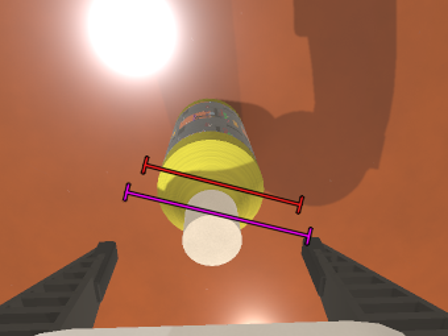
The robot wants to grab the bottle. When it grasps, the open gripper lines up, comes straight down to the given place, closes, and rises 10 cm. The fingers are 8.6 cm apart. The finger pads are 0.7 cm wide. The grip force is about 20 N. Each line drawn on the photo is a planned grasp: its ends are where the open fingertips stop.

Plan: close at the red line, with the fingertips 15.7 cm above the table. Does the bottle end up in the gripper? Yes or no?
No
